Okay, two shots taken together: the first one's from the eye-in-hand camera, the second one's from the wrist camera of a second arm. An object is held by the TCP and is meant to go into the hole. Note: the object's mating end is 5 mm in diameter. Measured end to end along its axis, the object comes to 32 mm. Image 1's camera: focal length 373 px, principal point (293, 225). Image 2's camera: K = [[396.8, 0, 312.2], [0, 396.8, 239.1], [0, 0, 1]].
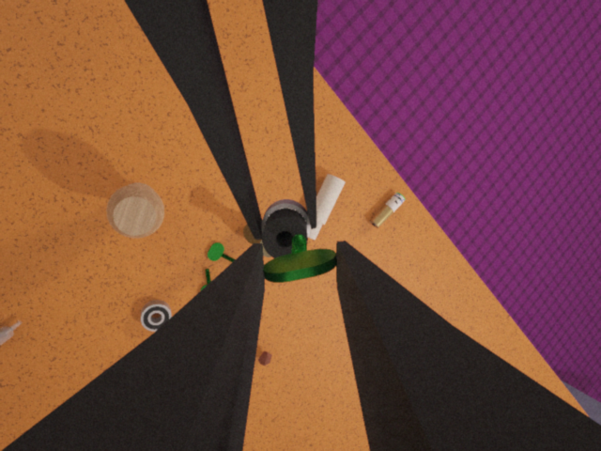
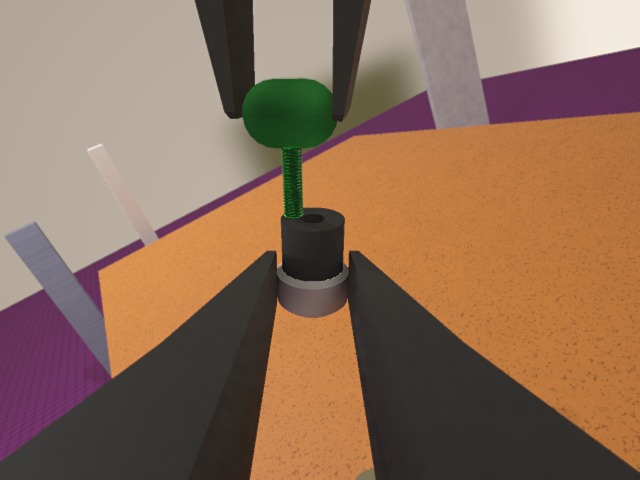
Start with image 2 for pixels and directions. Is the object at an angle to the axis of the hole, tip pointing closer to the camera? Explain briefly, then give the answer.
If it were straight, the object would be seen about 69° from end-on
It's seen about 67° from end-on
Its tail end leans 69 - 67 = 2° closer to the camera, so its tip points farther from the camera
Answer: No
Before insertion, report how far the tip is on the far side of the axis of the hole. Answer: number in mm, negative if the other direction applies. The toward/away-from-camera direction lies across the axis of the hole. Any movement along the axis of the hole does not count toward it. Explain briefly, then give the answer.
Image 2: tip at (293, 215), hole at (312, 218)
Image 1: tip at (299, 240), hole at (284, 239)
Let g be the gap along the axis, d the offset away from image 2's camera, and s the offset to the right in image 2
s ≈ -4.7 mm
In image 2 it looks 0.8 mm out along the axis: 0.93 g + 0.37 d + 0.01 s = 0.8
In image 1 it looks 0.1 mm out along the axis: 0.31 g + 0.9 d + 0.31 s = 0.1
Solving: g = 0.3 mm, d = 1.6 mm
Answer: 1.6
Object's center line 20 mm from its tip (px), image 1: (299, 259)
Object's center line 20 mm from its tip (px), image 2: (291, 134)
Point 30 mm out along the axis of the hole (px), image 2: (312, 89)
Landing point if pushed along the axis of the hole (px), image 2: (293, 216)
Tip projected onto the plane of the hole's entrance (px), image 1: (299, 240)
